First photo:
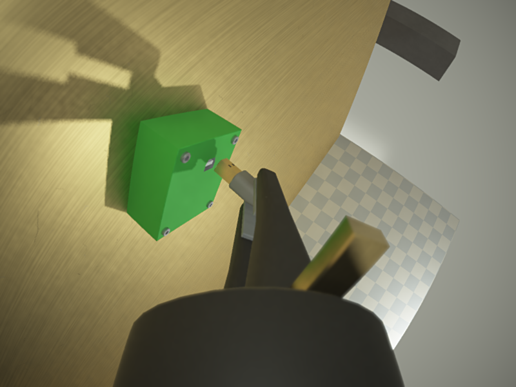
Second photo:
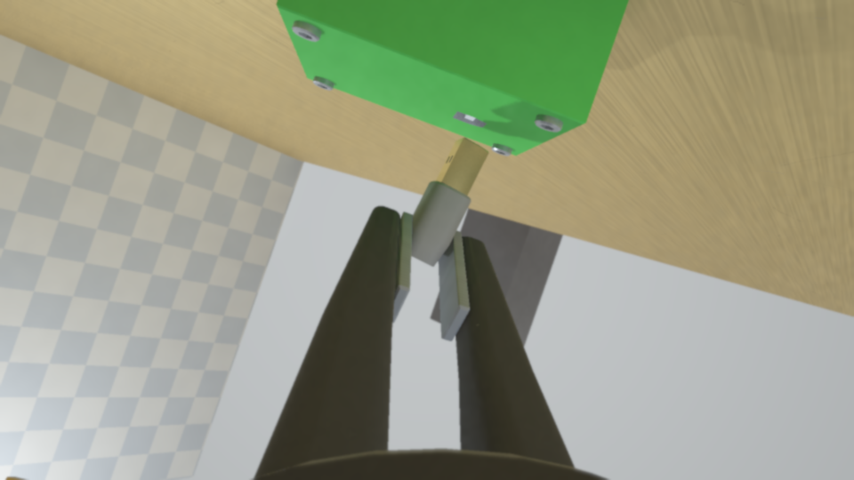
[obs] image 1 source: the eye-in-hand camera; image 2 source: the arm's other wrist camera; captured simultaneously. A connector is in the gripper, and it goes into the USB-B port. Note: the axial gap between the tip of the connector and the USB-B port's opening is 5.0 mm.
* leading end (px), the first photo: [220, 163]
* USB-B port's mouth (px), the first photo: [210, 164]
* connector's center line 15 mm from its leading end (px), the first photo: [241, 181]
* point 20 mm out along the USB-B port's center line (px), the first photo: [238, 184]
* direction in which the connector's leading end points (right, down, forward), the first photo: [-0.75, -0.65, 0.15]
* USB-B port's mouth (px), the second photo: [469, 120]
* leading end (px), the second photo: [473, 145]
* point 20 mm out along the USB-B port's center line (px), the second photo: [441, 199]
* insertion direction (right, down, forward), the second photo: [0.33, -0.94, 0.01]
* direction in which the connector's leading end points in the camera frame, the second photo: [0.45, -0.89, 0.01]
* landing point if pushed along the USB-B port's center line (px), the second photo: [480, 125]
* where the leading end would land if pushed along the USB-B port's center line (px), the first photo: [213, 158]

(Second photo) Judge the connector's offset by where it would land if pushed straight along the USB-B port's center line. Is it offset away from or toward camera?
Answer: Away

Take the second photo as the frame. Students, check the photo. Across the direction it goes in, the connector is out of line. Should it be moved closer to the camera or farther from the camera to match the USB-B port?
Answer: Closer

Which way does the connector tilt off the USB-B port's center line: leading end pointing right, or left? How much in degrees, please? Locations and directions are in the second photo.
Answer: 7.5 deg right

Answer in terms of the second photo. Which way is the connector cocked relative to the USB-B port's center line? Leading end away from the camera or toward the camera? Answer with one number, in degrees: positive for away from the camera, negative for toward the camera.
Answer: 0.3

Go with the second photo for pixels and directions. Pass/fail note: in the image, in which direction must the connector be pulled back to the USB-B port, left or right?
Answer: Left

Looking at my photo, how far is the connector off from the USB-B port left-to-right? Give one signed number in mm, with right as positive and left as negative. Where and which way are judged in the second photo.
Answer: +2.8 mm

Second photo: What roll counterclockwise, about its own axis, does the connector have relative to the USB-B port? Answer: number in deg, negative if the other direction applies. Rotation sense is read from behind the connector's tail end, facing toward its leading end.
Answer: -5.5

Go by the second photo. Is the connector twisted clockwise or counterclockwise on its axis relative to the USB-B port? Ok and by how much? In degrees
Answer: 5.5 deg clockwise
